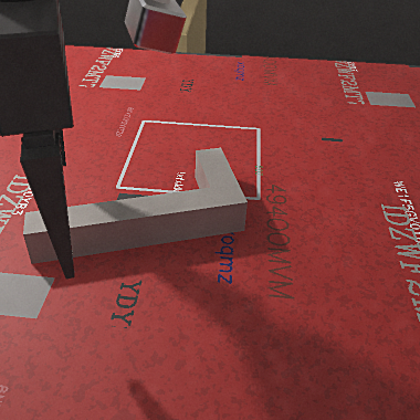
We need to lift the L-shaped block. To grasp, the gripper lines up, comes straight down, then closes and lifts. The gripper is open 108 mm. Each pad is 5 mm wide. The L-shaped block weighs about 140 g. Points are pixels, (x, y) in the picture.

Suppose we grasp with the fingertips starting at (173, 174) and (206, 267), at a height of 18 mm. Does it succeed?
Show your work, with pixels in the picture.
Way in: clear.
The fingers overlap it by 12 mm from their tips.
Width at the pads: 22 mm
Once gripped, the pads press on it head-on.
Weight: about 140 g
Center of mass: (159, 210), 22 mm horizontally from the middle of where it's gripped
The pads can hold that.
Answer: Yes
